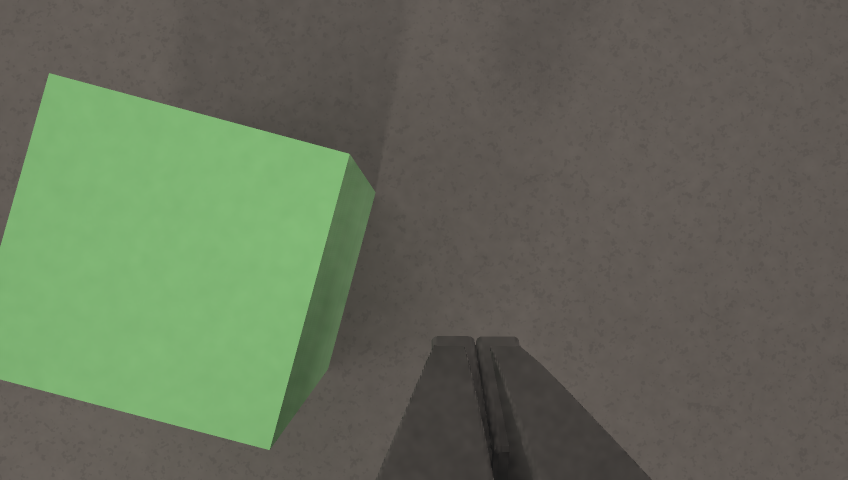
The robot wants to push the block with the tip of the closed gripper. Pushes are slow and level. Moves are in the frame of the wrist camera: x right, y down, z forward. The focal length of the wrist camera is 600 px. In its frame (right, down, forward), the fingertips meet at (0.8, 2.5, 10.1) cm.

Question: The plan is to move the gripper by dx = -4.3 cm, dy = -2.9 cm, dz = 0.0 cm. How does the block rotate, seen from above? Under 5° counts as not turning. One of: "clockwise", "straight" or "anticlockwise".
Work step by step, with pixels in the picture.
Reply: The push goes from (472, 386) to (217, 214).
In the picture, it goes mostly left.
The center of mass is at (223, 258). Projected to the push's height, it's at (211, 258).
The push's line passes above the center of mass.
Pushing left, above the center of mass, turns it counterclockwise.
Answer: anticlockwise
